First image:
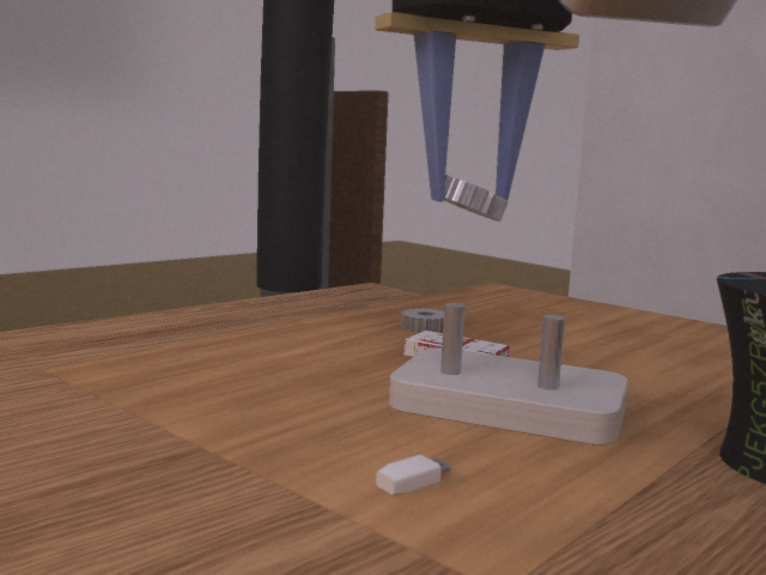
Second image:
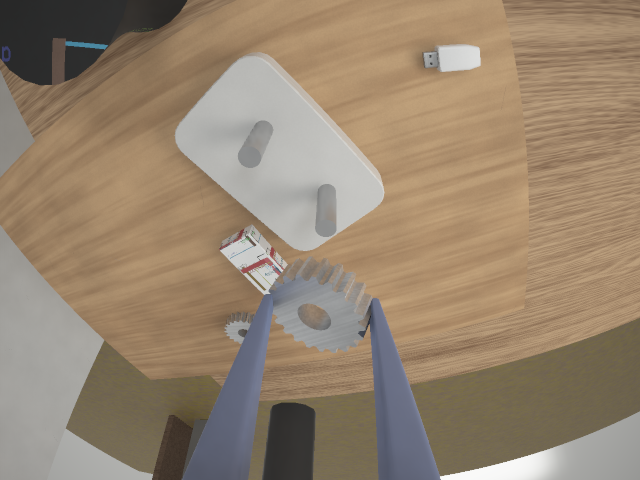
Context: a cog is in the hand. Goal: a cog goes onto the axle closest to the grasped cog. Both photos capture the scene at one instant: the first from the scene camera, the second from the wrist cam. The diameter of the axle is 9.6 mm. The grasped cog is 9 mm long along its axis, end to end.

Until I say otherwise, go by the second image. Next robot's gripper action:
Swing the cog's back end 20° right and 4° farther from the camera, pivoting on its leading end. Shift the cog 4.9 mm farther from the camera. Then slide it straight on.
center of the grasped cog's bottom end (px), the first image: [465, 207]
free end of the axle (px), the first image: [454, 305]
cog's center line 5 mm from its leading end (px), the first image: [469, 197]
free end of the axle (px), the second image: [325, 228]
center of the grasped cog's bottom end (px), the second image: [325, 298]
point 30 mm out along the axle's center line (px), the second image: [324, 275]
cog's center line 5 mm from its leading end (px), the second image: [319, 308]
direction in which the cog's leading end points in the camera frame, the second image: [0.39, -0.52, 0.76]
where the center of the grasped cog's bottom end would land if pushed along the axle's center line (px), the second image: [327, 219]
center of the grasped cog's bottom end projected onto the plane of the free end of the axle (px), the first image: [459, 307]
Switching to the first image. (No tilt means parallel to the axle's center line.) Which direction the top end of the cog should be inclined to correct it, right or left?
It should be inclined to the left.
